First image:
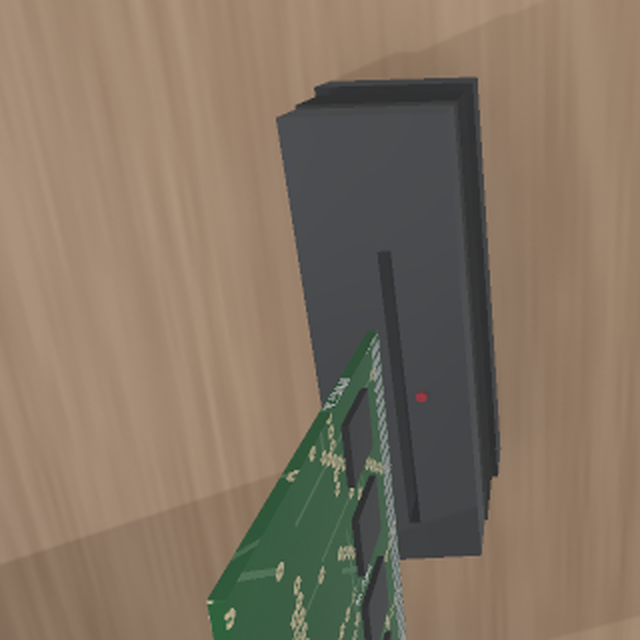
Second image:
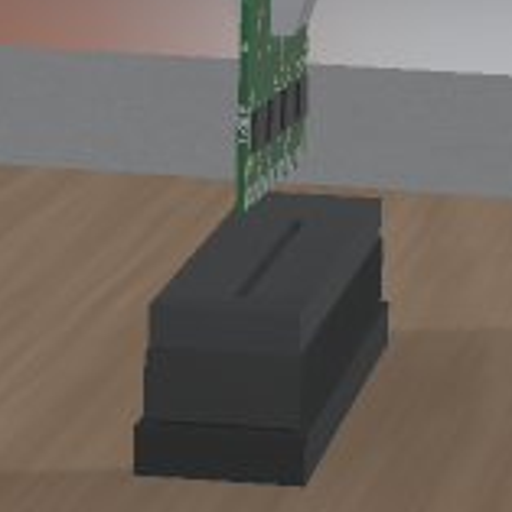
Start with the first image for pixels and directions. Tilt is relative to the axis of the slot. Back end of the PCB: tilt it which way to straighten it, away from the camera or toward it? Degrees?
Away from the camera, 3°
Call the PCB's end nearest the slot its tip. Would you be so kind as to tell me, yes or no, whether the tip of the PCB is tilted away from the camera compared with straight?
Yes
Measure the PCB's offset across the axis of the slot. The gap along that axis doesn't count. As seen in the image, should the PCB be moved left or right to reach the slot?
Left
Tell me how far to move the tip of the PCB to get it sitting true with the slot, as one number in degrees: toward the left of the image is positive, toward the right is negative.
2°
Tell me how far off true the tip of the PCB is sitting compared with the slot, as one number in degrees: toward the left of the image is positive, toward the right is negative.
-2°
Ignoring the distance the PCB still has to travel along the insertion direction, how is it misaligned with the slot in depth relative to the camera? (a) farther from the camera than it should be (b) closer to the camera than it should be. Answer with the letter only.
a
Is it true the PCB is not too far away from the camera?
No
